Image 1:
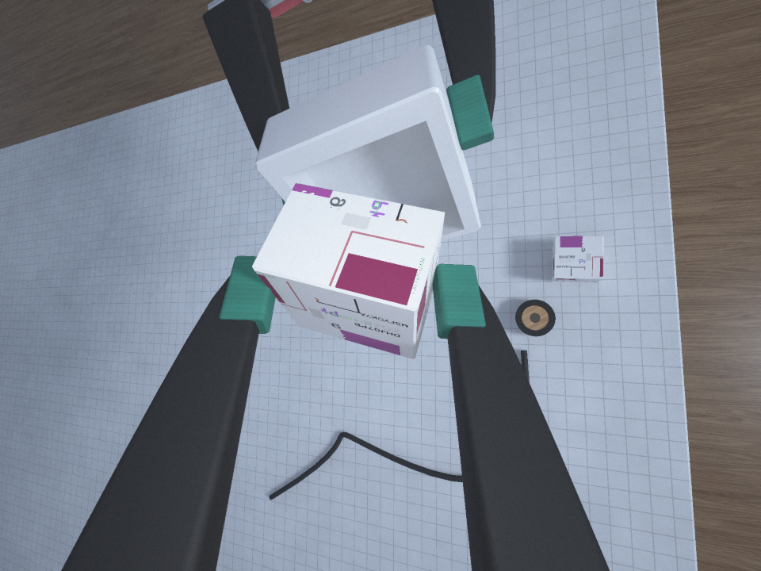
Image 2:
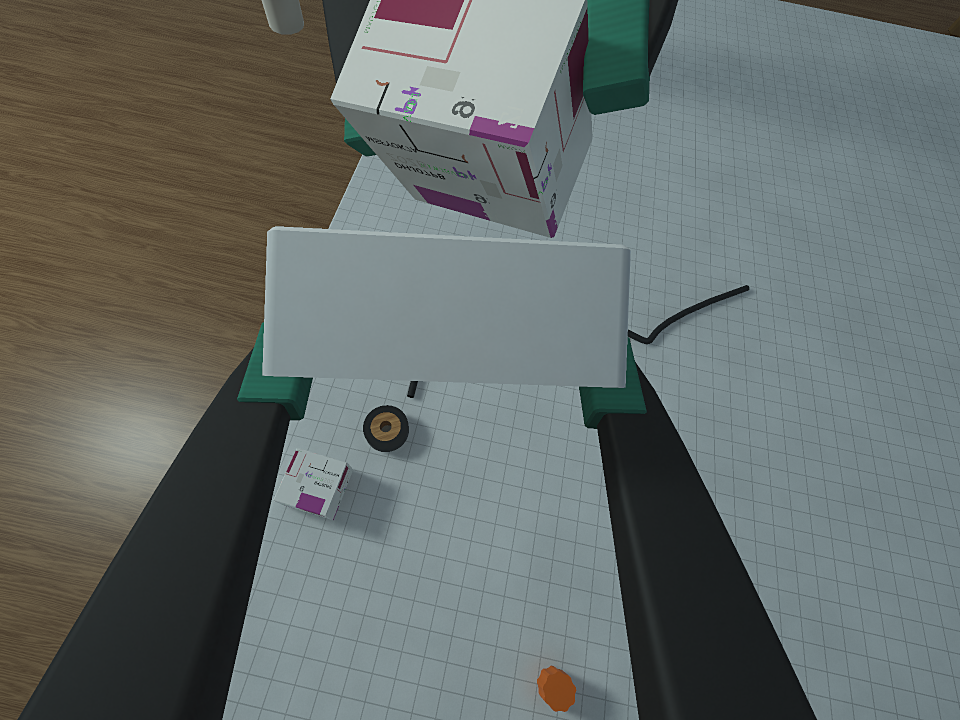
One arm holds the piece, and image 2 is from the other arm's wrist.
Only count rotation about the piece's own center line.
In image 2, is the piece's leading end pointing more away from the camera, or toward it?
Toward
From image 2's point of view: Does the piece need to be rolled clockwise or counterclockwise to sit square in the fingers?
Counterclockwise
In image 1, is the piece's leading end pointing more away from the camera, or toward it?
Away
